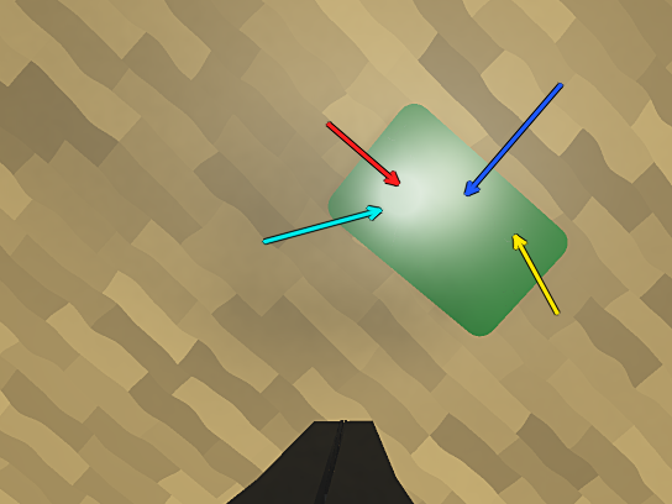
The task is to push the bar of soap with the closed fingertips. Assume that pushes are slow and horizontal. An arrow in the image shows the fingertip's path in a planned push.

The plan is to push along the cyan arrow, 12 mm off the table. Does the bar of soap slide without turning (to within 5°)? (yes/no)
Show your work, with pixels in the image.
The push goes from [264, 241] to [379, 210].
In the image, it goes mostly right.
The center of mass is at [445, 223].
The push's line passes above the center of mass.
Pushing right, above the center of mass, turns it clockwise.
Answer: no
